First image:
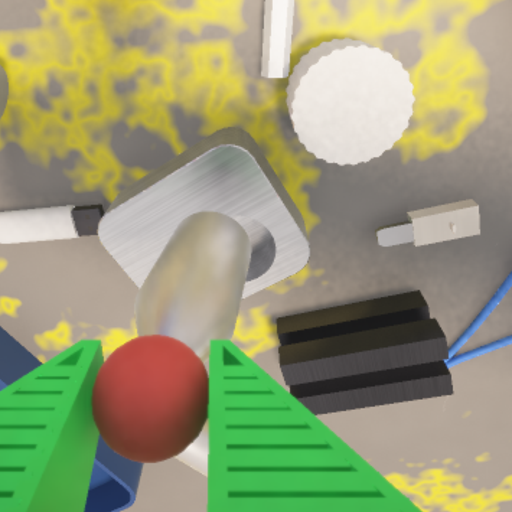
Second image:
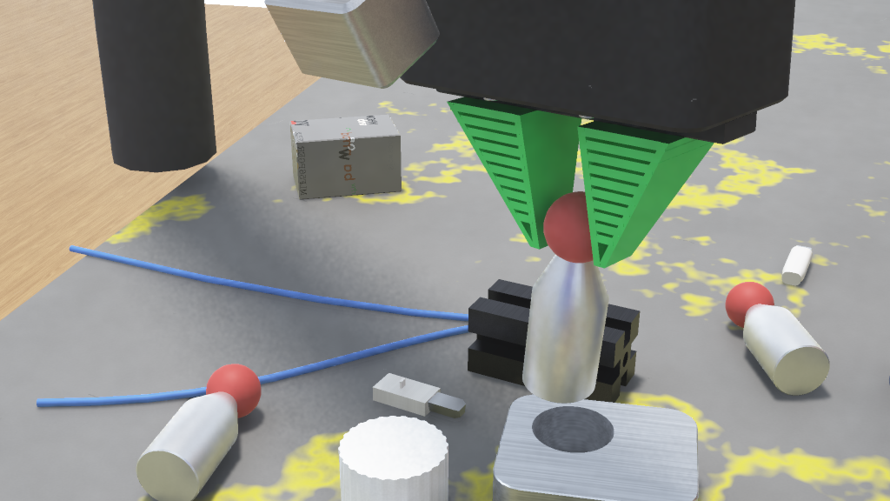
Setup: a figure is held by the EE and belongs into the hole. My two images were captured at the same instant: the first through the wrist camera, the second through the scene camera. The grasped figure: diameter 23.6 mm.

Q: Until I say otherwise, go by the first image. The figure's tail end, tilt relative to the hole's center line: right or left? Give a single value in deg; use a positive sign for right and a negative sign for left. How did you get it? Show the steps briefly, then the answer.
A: Leading end at (211, 247)
50 mm back along its center line: (163, 368)
If it were straight, that would be at (190, 376)
The difference has a component of 27.5 px left
At about 5.15 px/mm, that's 27.5 / 5.15 = 5.3 mm
Its tail end leans asin(5.3 / 50) = 6° that way, so its leading end points right
So: -6
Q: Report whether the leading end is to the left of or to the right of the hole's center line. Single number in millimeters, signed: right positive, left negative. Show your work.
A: Leading end at (211, 247), hole at (237, 250)
Gap along the axis ≈ 30.6 mm
Pushed straight in, it lands at (218, 204)
Its miss has a component of 23.3 px left
Scale that way ≈ 2.76 px/mm
Offset = 23.3 / 2.76 = 8.4 mm
So: -8.4
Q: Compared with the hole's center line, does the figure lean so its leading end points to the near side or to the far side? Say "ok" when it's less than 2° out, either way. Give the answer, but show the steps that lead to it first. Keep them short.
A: Leading end at (211, 247)
50 mm back along its center line: (163, 368)
If it were straight, that would be at (190, 376)
The difference has a component of 4.1 px to the near side
At about 3.84 px/mm, that's 4.1 / 3.84 = 1.1 mm
Its tail end leans asin(1.1 / 50) = 1° that way, so its leading end points to the far side
So: ok
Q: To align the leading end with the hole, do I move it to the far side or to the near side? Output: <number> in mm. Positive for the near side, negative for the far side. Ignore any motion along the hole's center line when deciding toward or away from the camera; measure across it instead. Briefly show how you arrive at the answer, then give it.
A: The first image: leading end at (211, 247), hole at (237, 250)
The second image: leading end at (558, 381), hole at (572, 428)
Let g be the gap along the axis, d the offset away from the first image's camera, and s the offset to the right in the first image
s ≈ -8.4 mm
In the first image it looks -0.4 mm out along the axis: 0.51 g + 0.86 d + 0.04 s = -0.4
In the second image it looks 14.7 mm out along the axis: 0.83 g + 0.42 d + 0.37 s = 14.7
Solving: g = 30.7 mm, d = -18.3 mm
So: -18.3
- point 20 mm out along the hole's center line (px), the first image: (235, 281)
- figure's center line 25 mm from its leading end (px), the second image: (567, 317)
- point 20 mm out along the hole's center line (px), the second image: (575, 379)
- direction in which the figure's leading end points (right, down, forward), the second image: [-0.05, 0.85, 0.52]
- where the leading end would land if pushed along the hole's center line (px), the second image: (554, 459)
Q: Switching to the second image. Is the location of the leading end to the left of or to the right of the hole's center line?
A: left
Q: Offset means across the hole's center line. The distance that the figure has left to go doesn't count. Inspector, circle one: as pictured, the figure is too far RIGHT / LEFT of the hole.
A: Left
